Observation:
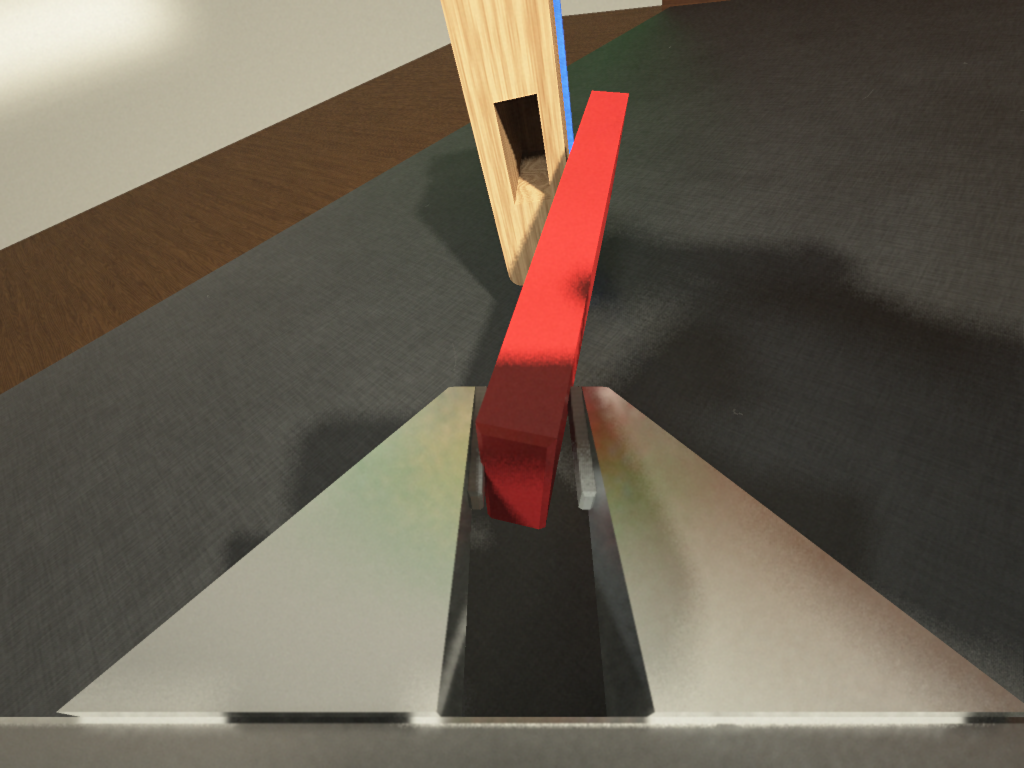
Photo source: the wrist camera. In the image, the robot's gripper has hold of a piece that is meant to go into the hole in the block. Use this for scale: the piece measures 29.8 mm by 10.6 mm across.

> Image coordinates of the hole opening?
[524, 154]
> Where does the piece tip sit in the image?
[602, 144]
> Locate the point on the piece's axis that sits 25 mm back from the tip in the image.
[592, 183]
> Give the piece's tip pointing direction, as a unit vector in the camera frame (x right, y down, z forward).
[0.24, -0.76, 0.60]
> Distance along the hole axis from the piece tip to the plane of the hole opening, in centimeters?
0.29 cm
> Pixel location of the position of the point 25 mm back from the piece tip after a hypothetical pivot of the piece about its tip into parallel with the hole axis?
[608, 179]
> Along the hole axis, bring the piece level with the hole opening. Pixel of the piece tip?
[602, 141]
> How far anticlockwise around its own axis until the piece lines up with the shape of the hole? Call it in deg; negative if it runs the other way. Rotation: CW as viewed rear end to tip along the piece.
12
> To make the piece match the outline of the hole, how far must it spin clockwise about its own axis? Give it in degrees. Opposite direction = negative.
-12
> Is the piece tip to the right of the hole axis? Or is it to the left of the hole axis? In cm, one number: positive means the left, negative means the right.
-2.51
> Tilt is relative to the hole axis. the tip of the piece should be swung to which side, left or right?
left
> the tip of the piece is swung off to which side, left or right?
right
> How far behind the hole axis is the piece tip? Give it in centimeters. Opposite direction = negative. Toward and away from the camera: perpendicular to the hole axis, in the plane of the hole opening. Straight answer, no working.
-0.21
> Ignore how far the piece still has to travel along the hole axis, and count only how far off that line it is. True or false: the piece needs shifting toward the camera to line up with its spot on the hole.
False
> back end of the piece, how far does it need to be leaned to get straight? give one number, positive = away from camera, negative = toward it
-2°
